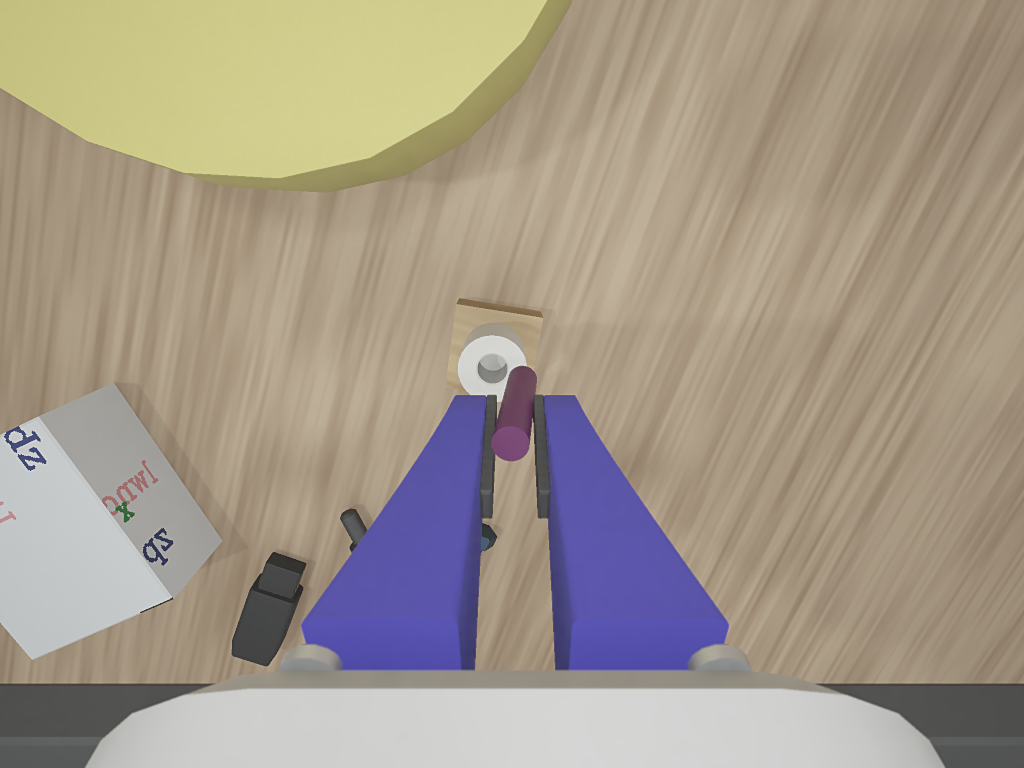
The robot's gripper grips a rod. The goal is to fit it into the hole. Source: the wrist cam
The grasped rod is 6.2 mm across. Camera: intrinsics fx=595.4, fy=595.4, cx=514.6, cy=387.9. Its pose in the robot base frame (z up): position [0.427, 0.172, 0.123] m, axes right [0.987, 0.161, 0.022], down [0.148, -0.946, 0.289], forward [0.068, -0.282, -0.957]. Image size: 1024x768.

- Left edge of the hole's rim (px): [477, 369]
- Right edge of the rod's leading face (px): [537, 379]
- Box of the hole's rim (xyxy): [477, 354, 507, 384]
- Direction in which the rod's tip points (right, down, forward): [0.07, -0.33, 0.94]
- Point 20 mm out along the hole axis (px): [491, 393]
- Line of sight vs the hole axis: 15 deg
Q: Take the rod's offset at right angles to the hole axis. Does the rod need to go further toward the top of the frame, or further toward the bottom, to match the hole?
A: Further toward the bottom
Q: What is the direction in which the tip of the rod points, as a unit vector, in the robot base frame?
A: [0.08, 0.06, -0.99]
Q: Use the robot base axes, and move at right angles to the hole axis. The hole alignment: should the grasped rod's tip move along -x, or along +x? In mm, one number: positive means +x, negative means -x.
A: -6.2
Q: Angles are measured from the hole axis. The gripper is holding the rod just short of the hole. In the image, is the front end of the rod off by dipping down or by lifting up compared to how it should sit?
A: up
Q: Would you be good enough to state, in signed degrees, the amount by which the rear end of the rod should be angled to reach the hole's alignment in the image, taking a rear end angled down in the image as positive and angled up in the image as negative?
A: -3°
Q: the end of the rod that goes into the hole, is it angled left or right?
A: right
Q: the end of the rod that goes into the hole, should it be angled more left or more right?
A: left
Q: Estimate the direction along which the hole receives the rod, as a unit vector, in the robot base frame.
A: [0.00, 0.00, -1.00]
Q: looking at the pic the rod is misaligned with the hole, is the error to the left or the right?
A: to the right
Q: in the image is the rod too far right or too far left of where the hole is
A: too far right
